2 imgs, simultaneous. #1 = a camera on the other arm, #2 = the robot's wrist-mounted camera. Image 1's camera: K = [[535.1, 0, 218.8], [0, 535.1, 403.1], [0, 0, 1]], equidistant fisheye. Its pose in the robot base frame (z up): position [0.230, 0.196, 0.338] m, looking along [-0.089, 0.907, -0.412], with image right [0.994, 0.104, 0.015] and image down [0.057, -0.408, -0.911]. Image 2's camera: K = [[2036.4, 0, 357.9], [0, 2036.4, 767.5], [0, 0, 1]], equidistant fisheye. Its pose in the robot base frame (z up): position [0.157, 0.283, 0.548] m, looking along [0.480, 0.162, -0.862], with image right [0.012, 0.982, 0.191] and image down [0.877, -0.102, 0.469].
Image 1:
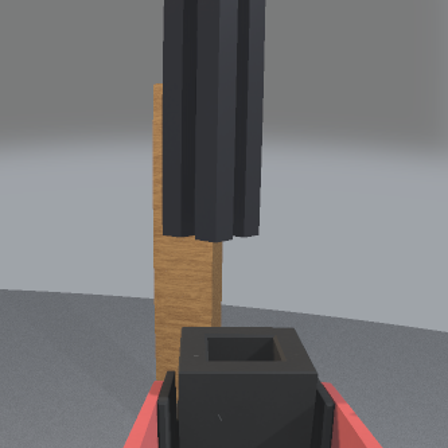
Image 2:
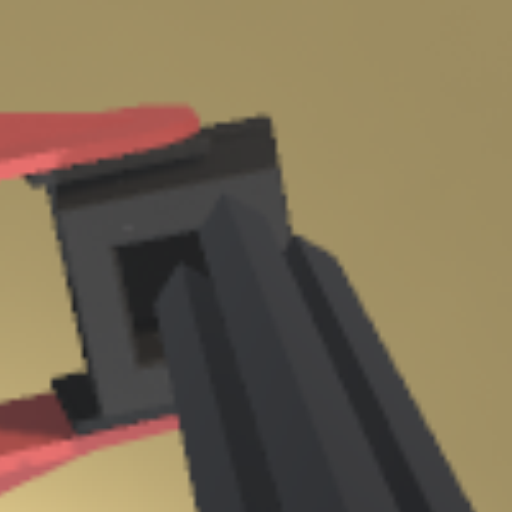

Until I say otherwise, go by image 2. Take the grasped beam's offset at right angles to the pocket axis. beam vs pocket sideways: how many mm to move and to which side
6.9 mm, left
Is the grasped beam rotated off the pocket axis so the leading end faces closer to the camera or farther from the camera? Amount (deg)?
0.0 deg
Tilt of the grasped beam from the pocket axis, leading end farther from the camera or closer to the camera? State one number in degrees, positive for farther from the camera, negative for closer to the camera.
0.0
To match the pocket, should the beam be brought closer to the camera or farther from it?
Farther
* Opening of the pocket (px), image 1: (243, 346)
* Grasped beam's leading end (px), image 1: (211, 234)
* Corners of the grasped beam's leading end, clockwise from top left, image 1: (162, 235), (207, 227), (258, 235), (215, 242)
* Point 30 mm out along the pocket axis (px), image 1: (247, 211)
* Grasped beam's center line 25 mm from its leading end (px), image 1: (212, 121)
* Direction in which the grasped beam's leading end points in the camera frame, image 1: [-0.02, 0.89, 0.45]
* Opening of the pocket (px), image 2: (189, 294)
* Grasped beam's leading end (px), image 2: (245, 279)
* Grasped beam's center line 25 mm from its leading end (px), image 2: (268, 342)
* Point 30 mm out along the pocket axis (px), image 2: (207, 365)
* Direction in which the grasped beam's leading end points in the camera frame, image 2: [-0.15, -0.48, 0.87]
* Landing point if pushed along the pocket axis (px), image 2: (227, 229)
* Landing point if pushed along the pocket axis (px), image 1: (209, 337)
